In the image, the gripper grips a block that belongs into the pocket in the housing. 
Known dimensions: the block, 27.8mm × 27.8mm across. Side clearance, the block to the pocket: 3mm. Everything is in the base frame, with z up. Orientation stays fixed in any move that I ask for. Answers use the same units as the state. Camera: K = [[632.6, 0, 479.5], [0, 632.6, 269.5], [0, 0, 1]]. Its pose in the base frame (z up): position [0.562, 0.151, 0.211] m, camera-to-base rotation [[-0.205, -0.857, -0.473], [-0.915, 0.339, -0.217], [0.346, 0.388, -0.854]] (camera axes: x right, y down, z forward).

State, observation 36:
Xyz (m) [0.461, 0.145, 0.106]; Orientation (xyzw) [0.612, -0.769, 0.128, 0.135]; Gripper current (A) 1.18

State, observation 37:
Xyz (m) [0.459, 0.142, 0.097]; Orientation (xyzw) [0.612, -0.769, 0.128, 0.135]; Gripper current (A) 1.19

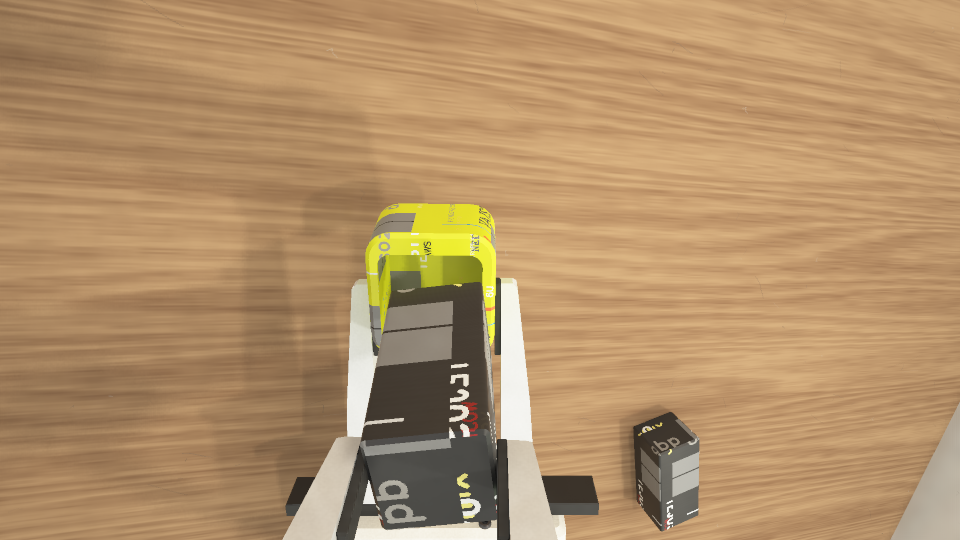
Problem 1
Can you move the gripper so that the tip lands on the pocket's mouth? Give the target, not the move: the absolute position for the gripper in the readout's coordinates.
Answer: [0.459, 0.141, 0.082]
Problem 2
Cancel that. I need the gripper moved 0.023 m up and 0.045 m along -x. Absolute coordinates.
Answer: [0.414, 0.142, 0.120]
